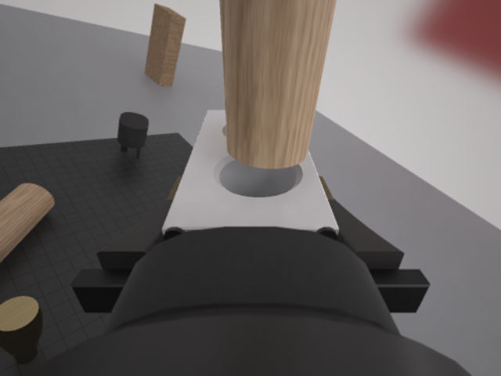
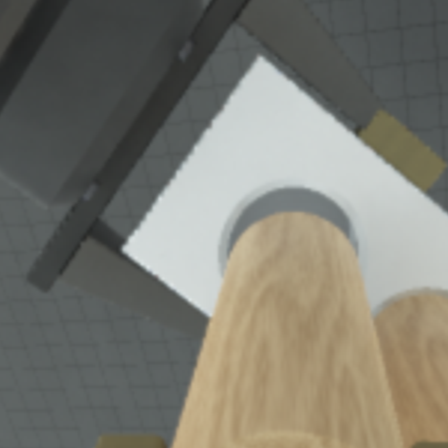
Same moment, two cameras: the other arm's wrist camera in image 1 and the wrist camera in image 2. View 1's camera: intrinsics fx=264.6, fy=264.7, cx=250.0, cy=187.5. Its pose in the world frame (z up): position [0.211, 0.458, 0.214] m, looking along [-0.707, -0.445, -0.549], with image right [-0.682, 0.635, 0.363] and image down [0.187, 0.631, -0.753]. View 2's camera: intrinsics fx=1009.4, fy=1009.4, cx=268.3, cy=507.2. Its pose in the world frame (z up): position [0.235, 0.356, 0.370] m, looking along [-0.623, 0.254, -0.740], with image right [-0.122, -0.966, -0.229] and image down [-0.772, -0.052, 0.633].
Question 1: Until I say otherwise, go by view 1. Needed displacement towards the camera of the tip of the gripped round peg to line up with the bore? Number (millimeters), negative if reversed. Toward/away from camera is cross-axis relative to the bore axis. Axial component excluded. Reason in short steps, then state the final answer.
Tip at (266, 147), bore at (257, 170)
Gap along the axis ≈ 8.4 mm
Pushed straight in, it lands at (265, 167)
Its miss has a component of 3.1 px farther from the camera
Scale that way ≈ 1.36 px/mm
Offset = 3.1 / 1.36 = 2.3 mm
Final answer: 2.3

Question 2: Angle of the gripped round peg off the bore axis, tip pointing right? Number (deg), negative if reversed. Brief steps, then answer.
Tip at (266, 147)
30 mm back along its center line: (274, 58)
If it were straight, that would be at (270, 58)
The difference has a component of 4.5 px right
At about 3.32 px/mm, that's 4.5 / 3.32 = 1.4 mm
Its tail end leans asin(1.4 / 30) = 3° that way, so its tip points left
Final answer: -3

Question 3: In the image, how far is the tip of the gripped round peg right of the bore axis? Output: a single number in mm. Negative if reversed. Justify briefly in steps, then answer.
Tip at (266, 147), bore at (257, 170)
Gap along the axis ≈ 8.4 mm
Pushed straight in, it lands at (265, 167)
Its miss has a component of 8.0 px right
Scale that way ≈ 2.62 px/mm
Offset = 8.0 / 2.62 = 3.1 mm
Final answer: 3.1

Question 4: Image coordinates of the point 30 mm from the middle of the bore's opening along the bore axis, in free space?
(259, 88)

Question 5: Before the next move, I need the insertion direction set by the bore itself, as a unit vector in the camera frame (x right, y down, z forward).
[0.00, 0.82, 0.58]

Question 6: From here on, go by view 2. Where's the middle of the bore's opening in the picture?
(293, 256)

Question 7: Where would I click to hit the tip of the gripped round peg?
(293, 281)

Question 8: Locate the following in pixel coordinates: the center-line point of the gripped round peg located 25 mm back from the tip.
(292, 310)

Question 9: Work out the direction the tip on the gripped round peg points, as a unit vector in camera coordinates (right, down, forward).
[0.03, -0.43, 0.90]

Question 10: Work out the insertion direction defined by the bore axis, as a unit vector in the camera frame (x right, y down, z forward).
[0.00, -0.40, 0.91]

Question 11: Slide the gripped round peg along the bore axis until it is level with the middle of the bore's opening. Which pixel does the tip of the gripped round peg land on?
(292, 273)

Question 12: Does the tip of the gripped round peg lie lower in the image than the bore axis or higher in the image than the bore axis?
lower

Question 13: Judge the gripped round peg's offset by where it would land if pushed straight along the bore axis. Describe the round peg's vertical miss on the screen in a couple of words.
Too far down
